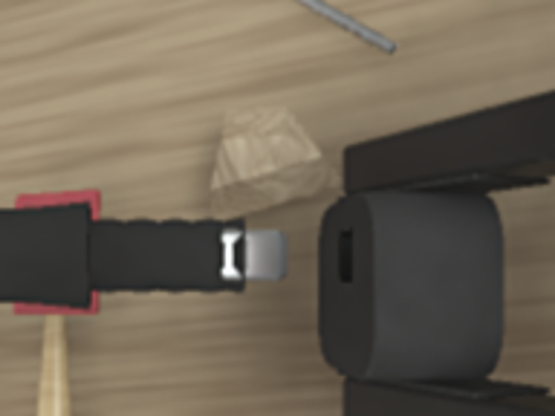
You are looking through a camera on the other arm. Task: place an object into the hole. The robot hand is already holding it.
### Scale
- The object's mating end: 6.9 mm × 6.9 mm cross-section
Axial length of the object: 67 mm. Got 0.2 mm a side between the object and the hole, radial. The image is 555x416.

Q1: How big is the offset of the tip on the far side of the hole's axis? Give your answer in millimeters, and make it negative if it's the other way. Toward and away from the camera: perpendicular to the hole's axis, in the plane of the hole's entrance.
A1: 0.0
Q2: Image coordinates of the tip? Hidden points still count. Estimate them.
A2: (283, 256)
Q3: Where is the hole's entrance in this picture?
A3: (345, 256)
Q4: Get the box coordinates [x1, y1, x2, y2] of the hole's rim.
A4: [339, 227, 352, 282]
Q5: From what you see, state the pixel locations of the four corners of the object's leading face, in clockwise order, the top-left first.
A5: (279, 236), (287, 234), (287, 276), (279, 276)
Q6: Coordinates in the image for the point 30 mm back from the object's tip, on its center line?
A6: (64, 255)
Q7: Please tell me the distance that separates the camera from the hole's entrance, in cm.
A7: 11.4 cm
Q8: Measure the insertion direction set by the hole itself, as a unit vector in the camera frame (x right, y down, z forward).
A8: [1.00, 0.00, 0.04]
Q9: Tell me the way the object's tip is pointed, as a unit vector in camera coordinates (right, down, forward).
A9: [1.00, 0.00, 0.04]
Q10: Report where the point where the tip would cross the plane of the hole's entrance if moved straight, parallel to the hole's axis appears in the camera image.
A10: (345, 256)
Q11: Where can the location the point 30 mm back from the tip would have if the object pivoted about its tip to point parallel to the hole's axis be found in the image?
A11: (64, 255)
